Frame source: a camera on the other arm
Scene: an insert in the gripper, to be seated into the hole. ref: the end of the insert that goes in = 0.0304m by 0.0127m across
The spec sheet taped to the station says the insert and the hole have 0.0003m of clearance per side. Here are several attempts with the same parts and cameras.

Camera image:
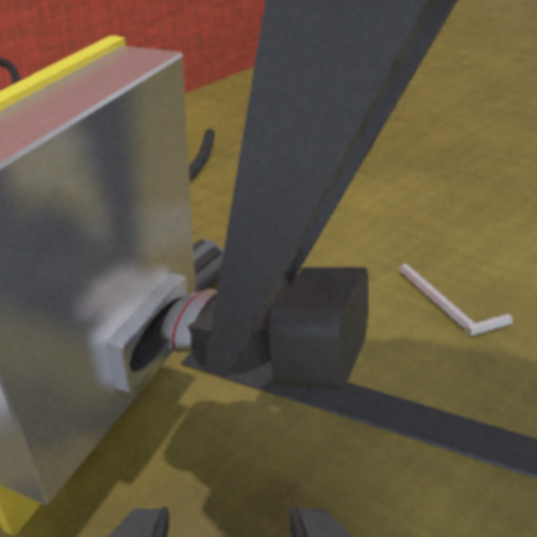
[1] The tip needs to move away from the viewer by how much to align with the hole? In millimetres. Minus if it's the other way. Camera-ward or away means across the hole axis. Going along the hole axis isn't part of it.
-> -6
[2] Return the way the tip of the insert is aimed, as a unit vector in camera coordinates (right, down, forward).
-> [-0.91, -0.10, 0.40]
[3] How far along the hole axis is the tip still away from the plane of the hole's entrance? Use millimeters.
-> 2 mm

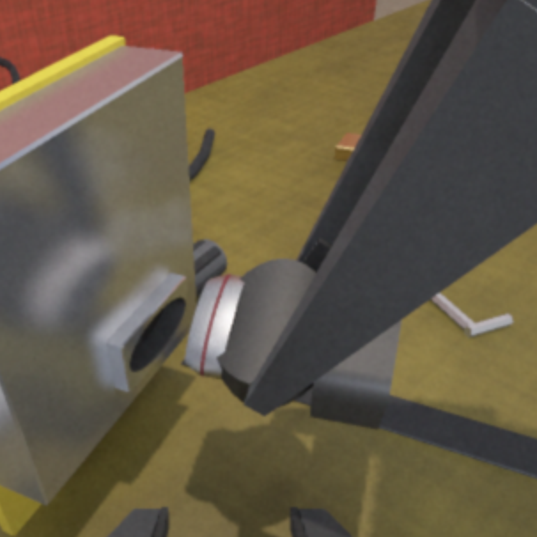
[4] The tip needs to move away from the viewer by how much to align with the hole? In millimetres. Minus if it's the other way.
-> 6
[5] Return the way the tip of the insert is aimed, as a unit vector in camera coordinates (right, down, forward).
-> [-0.96, -0.19, 0.21]
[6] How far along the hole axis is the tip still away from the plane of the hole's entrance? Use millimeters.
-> 13 mm

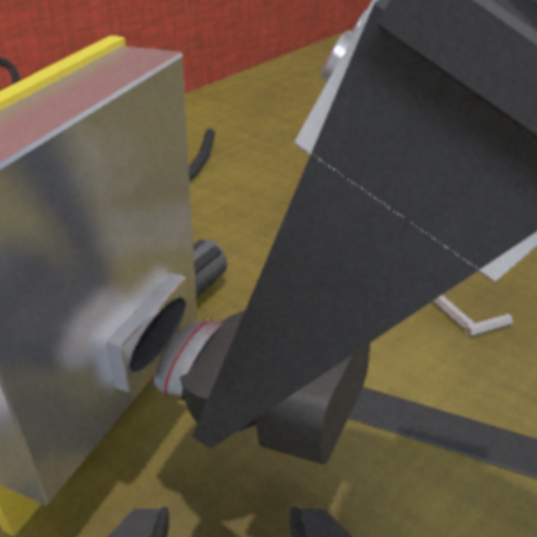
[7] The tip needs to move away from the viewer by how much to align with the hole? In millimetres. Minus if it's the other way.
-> -4
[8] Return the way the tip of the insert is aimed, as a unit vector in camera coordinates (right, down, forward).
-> [-0.88, -0.24, 0.42]
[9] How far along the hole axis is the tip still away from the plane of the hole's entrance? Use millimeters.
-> 5 mm

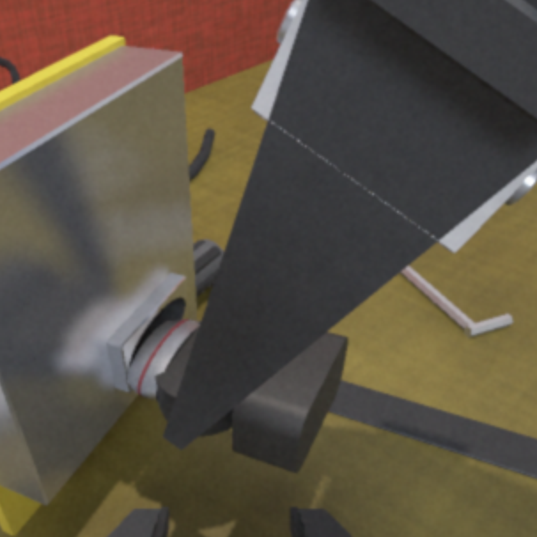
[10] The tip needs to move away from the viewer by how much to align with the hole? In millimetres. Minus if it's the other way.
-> 2
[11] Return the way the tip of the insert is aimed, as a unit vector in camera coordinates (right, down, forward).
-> [-0.90, -0.30, 0.33]
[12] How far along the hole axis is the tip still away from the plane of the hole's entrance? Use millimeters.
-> 0 mm

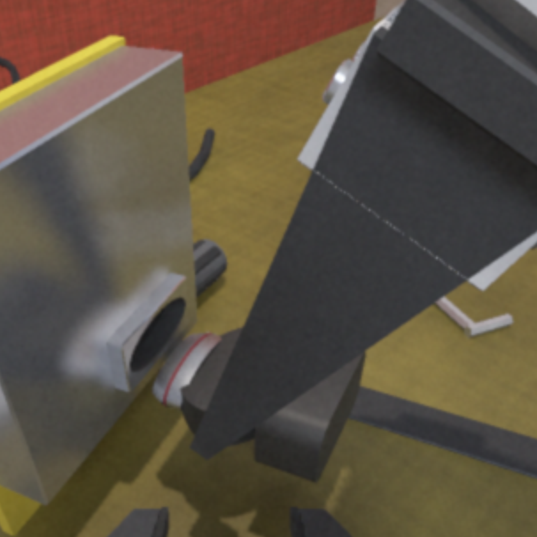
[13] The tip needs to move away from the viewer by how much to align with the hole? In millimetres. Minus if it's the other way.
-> -7
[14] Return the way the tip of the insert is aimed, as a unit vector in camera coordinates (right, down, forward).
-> [-0.89, -0.30, 0.34]
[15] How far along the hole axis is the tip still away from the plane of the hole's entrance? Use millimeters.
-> 4 mm

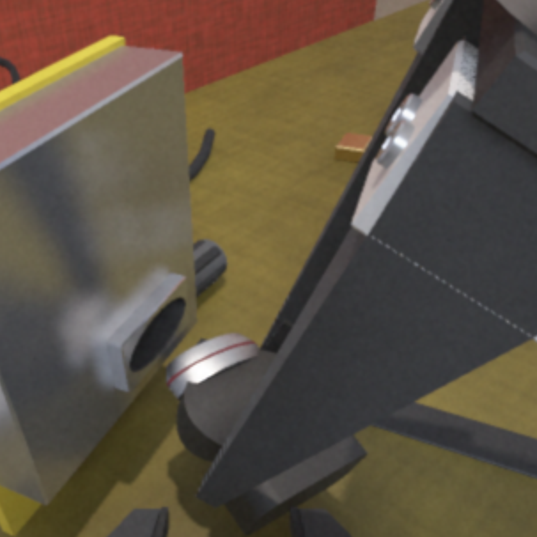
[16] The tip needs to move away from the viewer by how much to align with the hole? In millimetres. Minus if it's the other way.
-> -7
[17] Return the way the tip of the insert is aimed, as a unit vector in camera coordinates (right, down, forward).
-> [-0.54, -0.78, 0.32]
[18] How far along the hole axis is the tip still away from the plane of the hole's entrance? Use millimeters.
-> 11 mm

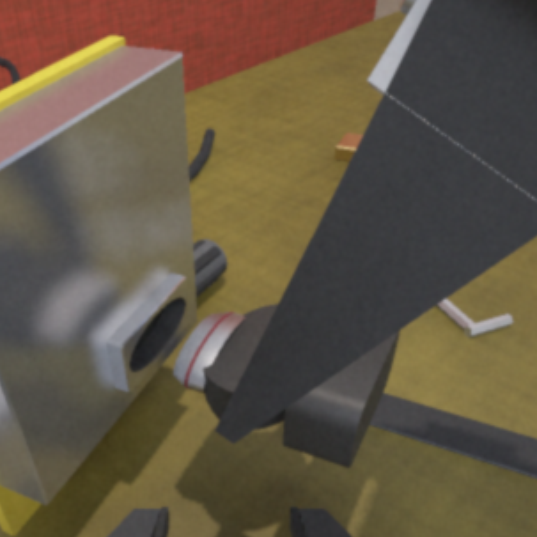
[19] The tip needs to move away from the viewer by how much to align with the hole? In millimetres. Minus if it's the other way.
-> 0
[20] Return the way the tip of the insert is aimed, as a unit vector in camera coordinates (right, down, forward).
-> [-0.89, -0.30, 0.34]
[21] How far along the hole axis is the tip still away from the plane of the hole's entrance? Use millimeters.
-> 12 mm
